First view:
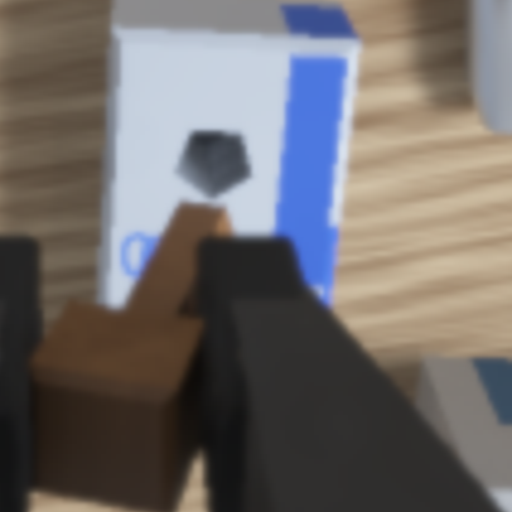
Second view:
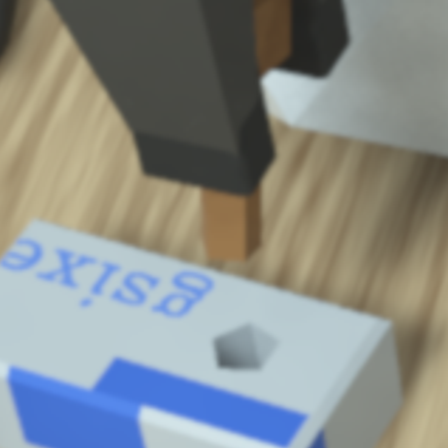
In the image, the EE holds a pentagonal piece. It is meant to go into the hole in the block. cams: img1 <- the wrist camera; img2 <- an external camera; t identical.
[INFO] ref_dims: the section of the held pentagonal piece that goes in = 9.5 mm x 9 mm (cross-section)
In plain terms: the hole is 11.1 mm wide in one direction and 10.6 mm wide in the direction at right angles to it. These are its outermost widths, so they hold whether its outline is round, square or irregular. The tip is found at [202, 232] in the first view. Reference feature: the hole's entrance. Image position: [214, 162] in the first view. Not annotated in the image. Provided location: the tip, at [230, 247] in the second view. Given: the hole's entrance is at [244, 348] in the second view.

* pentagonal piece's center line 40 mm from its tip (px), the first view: [110, 423]
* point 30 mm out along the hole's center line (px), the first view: [228, 271]
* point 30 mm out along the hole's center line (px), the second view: [216, 207]
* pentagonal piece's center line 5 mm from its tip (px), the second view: [230, 218]
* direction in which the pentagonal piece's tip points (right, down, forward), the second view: [-0.06, 0.80, 0.59]
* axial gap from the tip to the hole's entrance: 19 mm
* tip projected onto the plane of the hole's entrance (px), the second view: [247, 336]
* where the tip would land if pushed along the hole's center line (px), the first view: [195, 166]

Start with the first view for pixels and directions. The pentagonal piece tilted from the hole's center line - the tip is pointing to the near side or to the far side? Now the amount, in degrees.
far side, 2 degrees

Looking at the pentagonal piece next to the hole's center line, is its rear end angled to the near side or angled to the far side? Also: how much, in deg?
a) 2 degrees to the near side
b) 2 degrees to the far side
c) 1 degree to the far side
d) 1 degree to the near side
a

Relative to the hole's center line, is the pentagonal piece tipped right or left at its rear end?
left

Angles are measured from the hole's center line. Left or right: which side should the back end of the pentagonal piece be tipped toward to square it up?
Right

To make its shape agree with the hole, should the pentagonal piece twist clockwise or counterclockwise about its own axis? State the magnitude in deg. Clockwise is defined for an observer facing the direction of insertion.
clockwise, 3 degrees

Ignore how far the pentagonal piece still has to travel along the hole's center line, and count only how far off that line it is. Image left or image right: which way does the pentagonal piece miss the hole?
Image left

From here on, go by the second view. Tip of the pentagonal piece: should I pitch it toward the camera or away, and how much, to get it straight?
Away, 12°

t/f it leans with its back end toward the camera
false
